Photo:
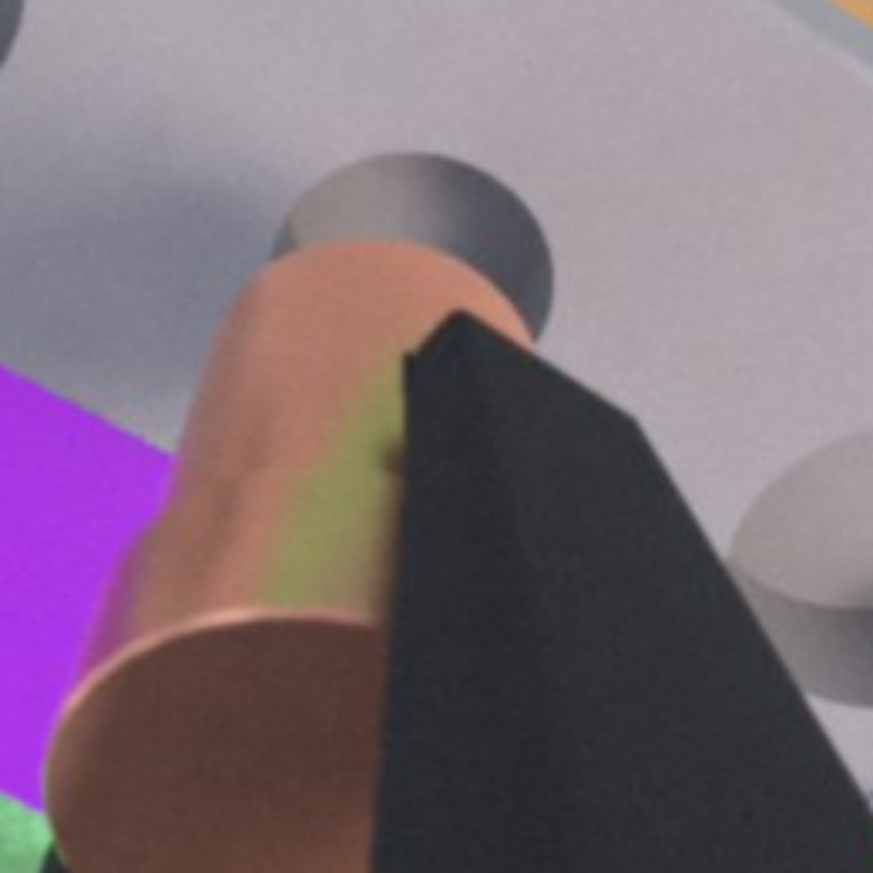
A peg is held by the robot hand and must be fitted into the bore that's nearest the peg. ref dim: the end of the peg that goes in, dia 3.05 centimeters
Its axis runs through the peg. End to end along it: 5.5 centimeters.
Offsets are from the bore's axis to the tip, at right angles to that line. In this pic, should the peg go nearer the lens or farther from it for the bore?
Farther
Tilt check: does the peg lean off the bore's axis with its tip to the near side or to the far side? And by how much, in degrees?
0°
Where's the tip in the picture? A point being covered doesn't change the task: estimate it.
(373, 378)
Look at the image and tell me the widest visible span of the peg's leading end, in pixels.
287 px
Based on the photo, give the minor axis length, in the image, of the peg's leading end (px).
246 px
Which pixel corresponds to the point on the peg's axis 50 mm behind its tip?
(319, 769)
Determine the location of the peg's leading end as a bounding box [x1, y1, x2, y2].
[231, 248, 517, 496]
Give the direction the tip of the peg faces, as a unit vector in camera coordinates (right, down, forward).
[0.08, -0.54, 0.84]
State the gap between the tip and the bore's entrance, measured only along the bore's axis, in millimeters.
27 mm
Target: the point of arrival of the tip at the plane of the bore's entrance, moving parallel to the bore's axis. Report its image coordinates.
(389, 250)
